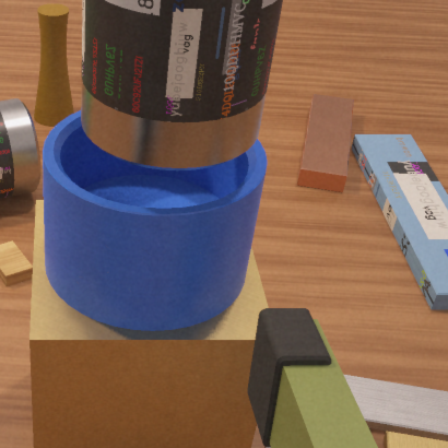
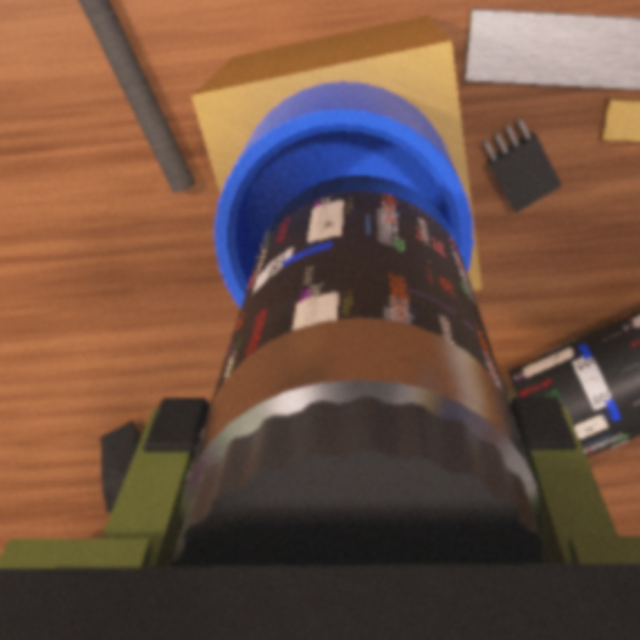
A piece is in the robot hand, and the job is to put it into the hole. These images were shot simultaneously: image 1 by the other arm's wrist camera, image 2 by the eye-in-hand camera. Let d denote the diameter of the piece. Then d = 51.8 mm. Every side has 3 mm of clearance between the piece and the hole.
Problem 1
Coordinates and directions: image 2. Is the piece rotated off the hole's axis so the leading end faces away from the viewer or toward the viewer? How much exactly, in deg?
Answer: 0 deg

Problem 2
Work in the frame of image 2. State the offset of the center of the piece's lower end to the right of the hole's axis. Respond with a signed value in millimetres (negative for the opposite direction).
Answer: 4.1

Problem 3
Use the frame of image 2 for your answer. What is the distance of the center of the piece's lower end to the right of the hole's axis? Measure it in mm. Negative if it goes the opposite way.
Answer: 4.1

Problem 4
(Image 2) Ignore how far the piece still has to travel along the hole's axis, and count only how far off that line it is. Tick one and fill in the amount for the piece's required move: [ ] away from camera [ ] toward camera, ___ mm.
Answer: Toward camera, 3.9 mm

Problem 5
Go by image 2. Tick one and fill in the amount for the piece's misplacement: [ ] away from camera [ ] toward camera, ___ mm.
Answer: Away from camera, 3.9 mm

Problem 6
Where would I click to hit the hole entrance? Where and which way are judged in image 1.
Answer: [154, 150]

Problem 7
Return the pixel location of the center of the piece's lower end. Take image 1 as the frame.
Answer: [169, 127]

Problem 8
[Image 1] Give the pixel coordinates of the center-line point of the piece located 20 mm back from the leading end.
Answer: [175, 61]

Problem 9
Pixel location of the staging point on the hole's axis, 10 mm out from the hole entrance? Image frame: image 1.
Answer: [156, 120]

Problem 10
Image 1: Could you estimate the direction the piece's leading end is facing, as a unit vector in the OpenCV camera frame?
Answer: [-0.01, 0.74, 0.68]

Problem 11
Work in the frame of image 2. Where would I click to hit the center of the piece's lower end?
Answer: [359, 275]

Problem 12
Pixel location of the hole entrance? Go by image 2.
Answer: [344, 246]

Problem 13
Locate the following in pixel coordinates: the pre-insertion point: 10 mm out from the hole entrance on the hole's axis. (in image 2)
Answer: [343, 259]

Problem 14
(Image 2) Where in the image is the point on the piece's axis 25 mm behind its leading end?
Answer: [359, 316]

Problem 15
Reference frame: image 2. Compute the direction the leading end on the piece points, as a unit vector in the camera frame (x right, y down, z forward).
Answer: [-0.01, -0.52, 0.85]

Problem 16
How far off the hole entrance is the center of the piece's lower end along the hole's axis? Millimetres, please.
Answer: 10.6 mm

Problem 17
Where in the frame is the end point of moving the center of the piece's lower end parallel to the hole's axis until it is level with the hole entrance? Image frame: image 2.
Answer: [359, 260]

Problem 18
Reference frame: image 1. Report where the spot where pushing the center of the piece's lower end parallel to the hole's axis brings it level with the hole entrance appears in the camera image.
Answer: [166, 158]
